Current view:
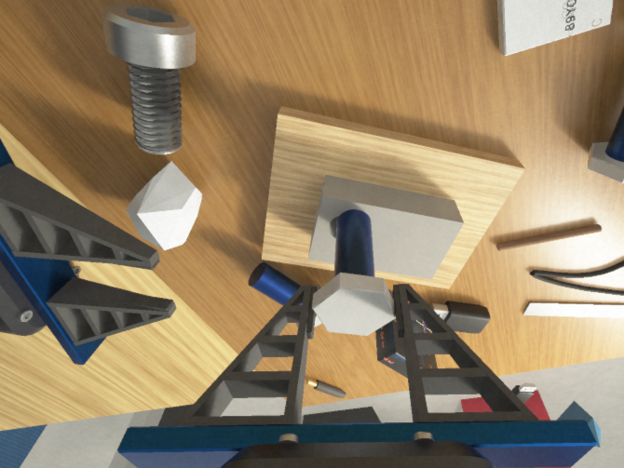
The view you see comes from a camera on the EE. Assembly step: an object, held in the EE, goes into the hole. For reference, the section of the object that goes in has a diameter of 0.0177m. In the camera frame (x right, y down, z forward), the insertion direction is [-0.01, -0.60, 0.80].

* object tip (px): [353, 222]
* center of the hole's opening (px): [346, 228]
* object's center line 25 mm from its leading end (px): [354, 259]
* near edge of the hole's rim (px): [346, 214]
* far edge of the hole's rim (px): [346, 241]
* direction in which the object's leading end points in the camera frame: [-0.01, -0.60, 0.80]
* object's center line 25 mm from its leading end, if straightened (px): [354, 259]
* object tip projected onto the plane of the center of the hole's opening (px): [353, 221]
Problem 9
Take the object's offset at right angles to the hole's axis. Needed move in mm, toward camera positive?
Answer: -4.9 mm
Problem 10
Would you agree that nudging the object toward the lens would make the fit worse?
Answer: Yes
